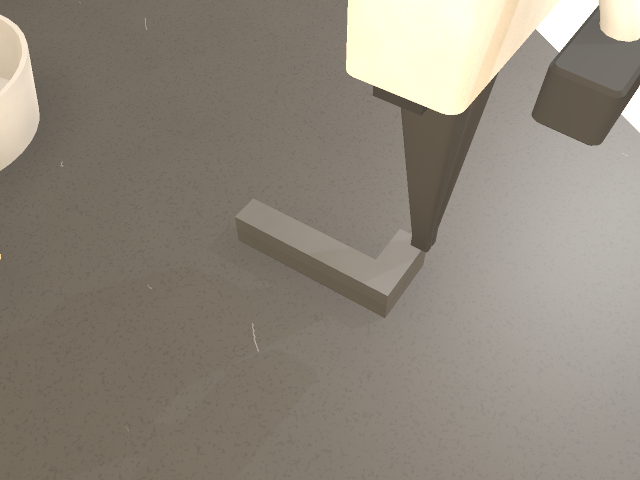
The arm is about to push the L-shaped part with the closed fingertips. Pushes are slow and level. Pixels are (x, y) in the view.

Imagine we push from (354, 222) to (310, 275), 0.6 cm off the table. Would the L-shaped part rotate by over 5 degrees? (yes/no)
yes
